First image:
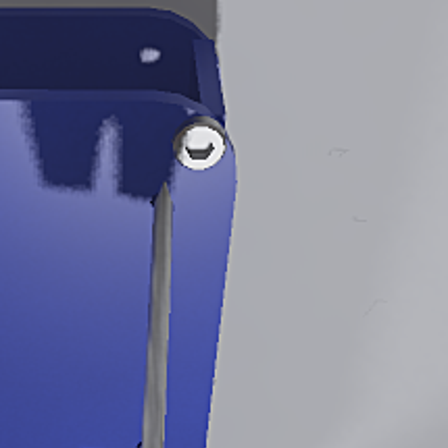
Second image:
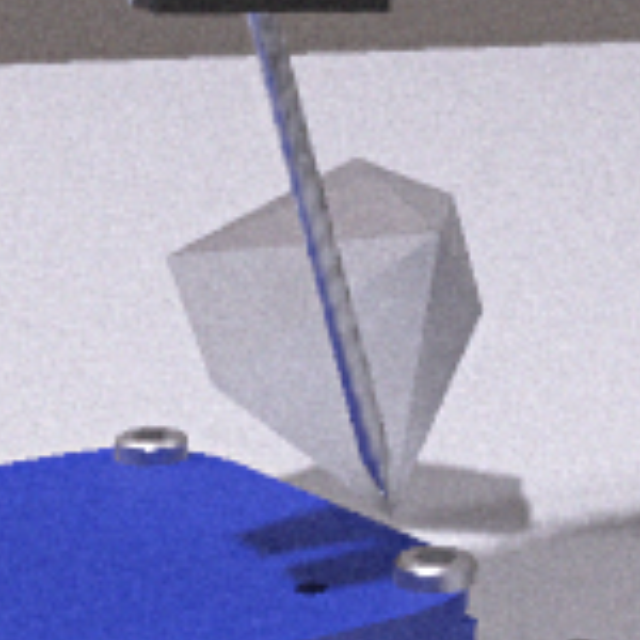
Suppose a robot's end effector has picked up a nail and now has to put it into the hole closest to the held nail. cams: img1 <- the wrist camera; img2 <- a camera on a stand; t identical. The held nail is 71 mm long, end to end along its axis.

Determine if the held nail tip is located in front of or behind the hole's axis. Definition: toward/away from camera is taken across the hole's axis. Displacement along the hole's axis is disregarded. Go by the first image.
in front

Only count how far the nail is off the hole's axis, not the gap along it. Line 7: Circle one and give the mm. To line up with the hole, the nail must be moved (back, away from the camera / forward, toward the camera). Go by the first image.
Back, away from the camera, 7.0 mm
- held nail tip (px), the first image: [164, 182]
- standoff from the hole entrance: 6.5 mm
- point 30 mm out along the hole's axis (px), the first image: [171, 345]
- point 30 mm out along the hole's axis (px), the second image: [333, 230]
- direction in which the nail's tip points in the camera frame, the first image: [0.08, -0.89, 0.46]

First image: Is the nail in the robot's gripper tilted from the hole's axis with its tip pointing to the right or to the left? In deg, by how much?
5° right

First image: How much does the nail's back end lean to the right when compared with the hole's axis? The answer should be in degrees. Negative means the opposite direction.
-5
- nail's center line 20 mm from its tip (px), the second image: [330, 279]
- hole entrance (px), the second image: [311, 588]
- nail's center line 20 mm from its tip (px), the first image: [158, 315]

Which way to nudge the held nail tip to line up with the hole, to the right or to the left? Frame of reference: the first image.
left

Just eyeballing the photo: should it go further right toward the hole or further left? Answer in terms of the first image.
It should go further left.
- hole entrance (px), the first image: [160, 201]

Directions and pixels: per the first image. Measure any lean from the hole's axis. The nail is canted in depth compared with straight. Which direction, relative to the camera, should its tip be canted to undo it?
Away from the camera

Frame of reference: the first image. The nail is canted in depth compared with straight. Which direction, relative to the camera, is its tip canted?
Toward the camera
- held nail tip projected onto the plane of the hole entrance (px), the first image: [162, 155]
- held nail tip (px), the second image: [385, 495]
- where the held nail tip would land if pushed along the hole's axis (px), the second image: [381, 571]

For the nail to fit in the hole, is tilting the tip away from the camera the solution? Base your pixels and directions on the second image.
No

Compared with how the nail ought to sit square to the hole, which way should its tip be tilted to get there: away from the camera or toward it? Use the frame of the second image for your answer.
Toward it
